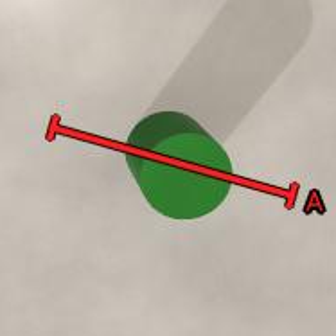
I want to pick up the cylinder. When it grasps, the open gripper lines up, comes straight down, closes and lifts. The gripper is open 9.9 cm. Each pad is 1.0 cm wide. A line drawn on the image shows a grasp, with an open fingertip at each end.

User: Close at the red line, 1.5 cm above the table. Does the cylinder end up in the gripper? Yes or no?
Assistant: Yes
